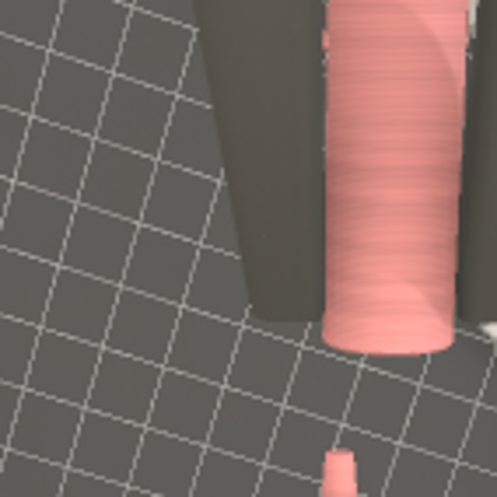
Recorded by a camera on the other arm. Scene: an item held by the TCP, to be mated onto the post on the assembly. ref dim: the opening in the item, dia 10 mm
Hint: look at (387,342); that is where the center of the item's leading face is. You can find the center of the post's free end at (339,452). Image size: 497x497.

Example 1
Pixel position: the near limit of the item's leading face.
(388,356)
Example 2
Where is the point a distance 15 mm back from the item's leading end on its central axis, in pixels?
(392,181)
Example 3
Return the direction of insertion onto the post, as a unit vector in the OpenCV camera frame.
[0.00, 0.95, 0.32]
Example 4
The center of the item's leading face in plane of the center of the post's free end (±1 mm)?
no
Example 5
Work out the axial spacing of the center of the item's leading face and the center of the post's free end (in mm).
10.2
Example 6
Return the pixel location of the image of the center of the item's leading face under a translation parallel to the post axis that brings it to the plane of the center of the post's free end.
(386,446)
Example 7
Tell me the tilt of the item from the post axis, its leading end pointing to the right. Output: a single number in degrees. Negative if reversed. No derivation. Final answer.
-1.2
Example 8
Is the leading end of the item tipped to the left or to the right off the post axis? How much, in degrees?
1.2° left
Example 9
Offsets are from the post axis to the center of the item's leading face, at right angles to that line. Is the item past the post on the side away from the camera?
Yes
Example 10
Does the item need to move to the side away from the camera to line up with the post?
No
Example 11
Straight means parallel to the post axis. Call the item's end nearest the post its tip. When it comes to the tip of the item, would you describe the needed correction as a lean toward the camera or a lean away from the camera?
Toward
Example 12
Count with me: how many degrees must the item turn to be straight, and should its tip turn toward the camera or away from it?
3.1 degrees, toward the camera.
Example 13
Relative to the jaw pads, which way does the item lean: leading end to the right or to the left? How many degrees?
1.0° left
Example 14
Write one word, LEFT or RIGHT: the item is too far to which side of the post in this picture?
RIGHT
